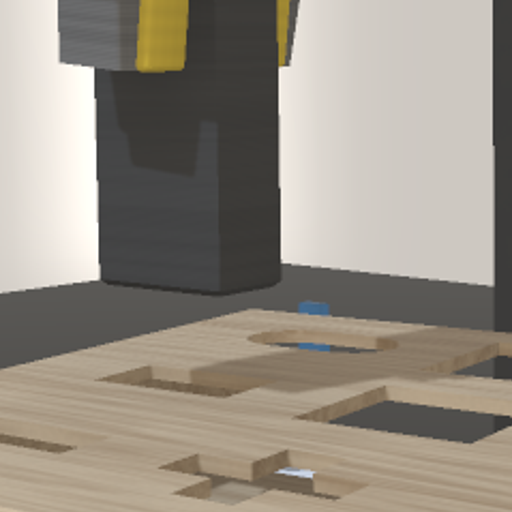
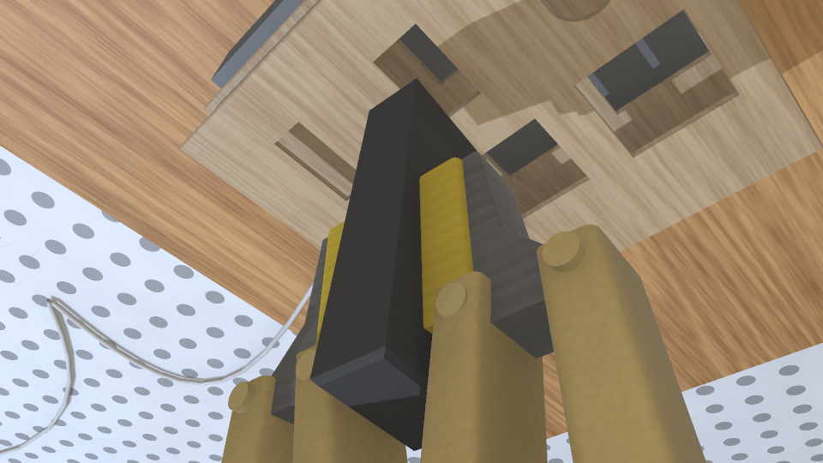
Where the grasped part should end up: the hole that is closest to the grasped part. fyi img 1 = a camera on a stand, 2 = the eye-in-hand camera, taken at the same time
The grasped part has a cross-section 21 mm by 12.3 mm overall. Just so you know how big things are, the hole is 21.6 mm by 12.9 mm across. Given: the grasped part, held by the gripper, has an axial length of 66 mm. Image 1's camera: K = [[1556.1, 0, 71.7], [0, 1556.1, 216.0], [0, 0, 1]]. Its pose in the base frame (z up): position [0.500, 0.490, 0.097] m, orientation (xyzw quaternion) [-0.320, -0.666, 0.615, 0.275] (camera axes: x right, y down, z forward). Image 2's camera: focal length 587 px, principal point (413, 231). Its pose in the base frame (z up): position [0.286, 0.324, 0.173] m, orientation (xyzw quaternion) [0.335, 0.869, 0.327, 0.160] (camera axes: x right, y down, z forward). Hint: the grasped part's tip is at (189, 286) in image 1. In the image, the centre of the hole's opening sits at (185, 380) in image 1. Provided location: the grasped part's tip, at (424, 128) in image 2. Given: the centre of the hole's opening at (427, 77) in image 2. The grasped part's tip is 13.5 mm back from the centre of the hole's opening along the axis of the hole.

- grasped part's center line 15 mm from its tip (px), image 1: (186, 172)
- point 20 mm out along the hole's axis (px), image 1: (182, 233)
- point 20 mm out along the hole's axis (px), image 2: (423, 127)
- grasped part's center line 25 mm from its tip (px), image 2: (417, 205)
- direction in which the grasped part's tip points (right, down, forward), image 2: [0.06, -0.67, 0.74]
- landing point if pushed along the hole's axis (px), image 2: (427, 96)
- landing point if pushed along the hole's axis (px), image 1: (191, 387)
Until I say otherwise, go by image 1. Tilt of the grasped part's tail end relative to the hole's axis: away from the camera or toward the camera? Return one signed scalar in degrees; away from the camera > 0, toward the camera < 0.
0.0
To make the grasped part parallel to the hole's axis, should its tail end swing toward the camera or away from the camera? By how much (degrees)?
0.0 deg
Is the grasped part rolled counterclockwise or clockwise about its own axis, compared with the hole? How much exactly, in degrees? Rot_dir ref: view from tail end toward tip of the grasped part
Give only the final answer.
5.4 deg clockwise
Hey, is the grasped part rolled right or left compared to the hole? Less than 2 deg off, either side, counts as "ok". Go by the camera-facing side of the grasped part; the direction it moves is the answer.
left
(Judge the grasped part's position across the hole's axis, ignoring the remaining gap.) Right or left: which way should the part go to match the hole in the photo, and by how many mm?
Left, 0.8 mm
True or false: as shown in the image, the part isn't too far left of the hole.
True
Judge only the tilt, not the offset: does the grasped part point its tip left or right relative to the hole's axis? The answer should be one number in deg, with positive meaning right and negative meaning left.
0.0
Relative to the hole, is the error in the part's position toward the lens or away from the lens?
Toward the lens
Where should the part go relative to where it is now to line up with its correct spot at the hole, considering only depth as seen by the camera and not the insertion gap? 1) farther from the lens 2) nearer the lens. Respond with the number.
1
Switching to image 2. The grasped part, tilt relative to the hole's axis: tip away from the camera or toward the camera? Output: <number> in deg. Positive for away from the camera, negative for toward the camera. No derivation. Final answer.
0.0
